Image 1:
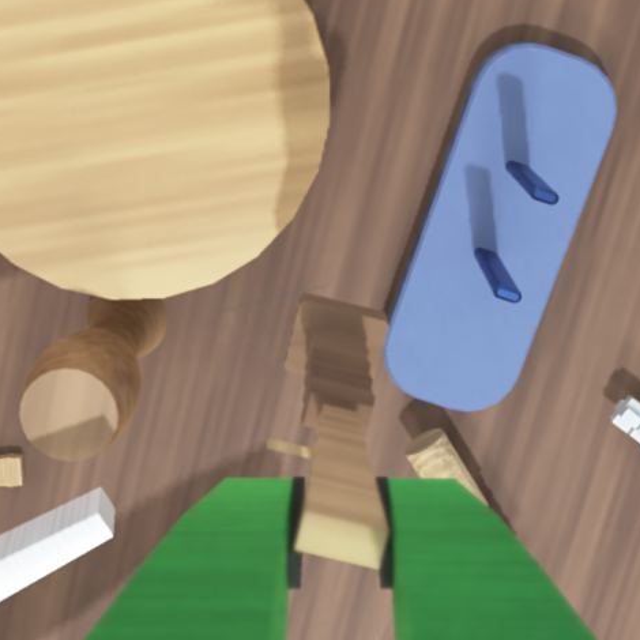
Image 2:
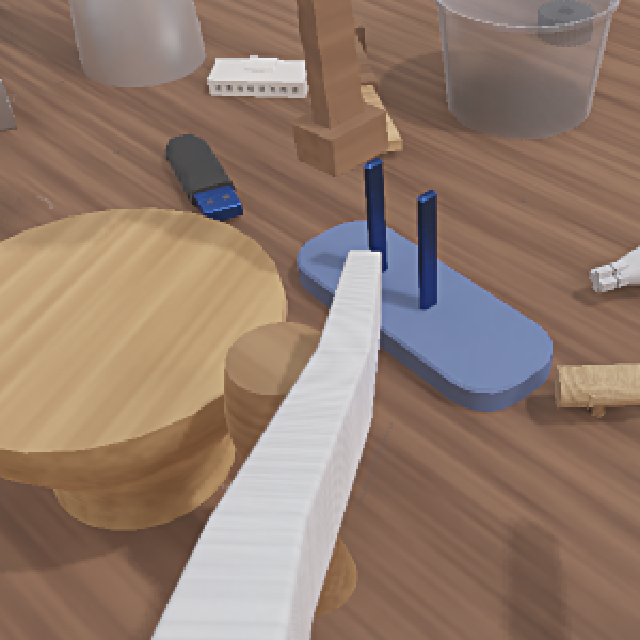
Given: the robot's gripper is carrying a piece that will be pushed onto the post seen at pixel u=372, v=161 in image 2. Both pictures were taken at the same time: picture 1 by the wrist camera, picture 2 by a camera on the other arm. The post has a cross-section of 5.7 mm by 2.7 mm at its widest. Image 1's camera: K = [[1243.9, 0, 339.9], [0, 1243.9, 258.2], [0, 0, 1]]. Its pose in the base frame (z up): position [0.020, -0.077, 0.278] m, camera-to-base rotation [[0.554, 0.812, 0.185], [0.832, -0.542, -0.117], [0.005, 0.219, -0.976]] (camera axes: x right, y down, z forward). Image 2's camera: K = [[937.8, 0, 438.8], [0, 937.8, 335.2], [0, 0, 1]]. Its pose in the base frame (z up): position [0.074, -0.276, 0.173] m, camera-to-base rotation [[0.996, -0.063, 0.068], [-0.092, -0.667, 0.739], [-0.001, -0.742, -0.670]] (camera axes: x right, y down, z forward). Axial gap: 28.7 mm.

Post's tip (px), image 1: (545, 196)
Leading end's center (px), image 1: (336, 334)
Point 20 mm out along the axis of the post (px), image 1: (563, 215)
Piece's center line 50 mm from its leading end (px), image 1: (338, 418)
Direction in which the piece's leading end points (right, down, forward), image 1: [-0.01, -0.16, 0.99]
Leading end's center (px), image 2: (343, 154)
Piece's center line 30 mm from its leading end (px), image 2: (324, 7)
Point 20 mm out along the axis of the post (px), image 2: (368, 89)
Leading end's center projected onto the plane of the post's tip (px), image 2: (352, 267)
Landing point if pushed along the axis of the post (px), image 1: (335, 293)
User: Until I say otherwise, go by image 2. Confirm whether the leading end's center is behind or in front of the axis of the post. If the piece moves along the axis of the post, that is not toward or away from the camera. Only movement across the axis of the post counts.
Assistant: In front
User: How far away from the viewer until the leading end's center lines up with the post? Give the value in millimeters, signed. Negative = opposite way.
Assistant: 43.7
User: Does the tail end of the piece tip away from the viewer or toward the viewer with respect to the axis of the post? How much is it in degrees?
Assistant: Away, 2°
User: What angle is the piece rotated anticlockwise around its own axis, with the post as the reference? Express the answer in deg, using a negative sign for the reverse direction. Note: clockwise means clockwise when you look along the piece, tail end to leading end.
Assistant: 4
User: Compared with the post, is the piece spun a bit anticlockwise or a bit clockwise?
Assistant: anticlockwise
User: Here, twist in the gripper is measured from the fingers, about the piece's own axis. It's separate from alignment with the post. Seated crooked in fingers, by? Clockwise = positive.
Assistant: +14°
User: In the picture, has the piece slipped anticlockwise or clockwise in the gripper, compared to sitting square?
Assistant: clockwise
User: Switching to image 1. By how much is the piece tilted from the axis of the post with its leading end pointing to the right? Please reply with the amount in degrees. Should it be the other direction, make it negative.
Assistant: 0
